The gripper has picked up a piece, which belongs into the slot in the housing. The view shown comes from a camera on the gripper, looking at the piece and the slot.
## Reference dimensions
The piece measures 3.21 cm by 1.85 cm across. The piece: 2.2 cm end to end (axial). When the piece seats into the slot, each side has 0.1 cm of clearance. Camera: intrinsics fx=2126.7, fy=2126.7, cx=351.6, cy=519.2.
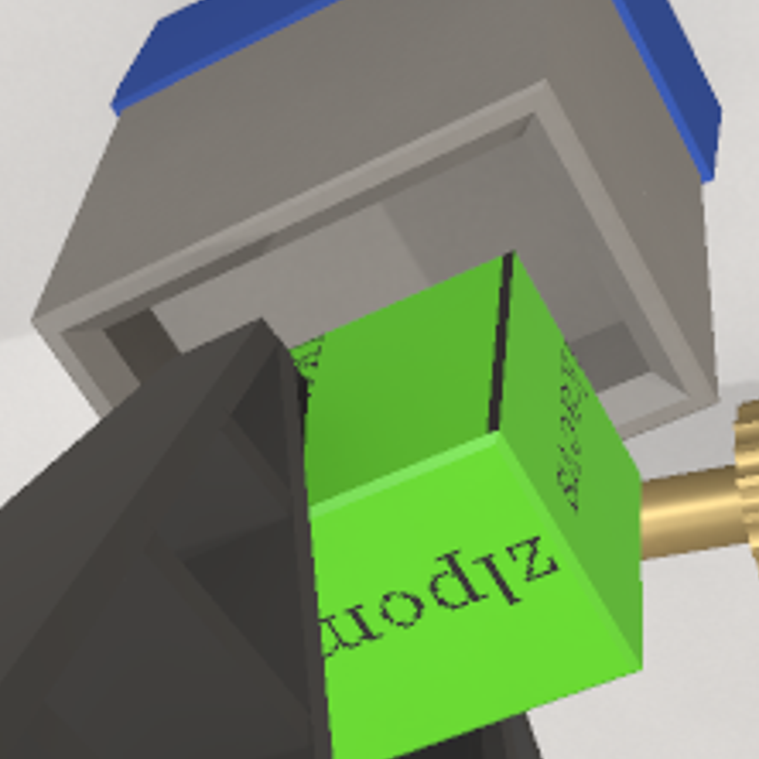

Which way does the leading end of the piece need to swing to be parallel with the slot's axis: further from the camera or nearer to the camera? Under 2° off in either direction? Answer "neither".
neither
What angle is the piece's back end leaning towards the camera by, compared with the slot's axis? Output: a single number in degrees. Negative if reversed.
0
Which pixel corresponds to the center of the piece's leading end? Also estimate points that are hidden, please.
(363, 450)
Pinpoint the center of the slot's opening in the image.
(372, 364)
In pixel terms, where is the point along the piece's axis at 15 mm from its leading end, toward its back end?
(339, 583)
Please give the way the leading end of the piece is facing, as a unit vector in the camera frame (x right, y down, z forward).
[0.10, -0.57, 0.81]
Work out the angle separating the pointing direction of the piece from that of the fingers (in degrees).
8
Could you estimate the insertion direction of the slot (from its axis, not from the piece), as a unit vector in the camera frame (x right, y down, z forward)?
[0.10, -0.58, 0.81]
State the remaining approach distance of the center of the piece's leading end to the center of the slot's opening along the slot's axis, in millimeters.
11.0 mm
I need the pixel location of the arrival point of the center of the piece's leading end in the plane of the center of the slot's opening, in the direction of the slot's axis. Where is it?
(377, 365)
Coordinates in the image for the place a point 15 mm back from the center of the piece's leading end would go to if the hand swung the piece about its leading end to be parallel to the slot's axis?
(340, 585)
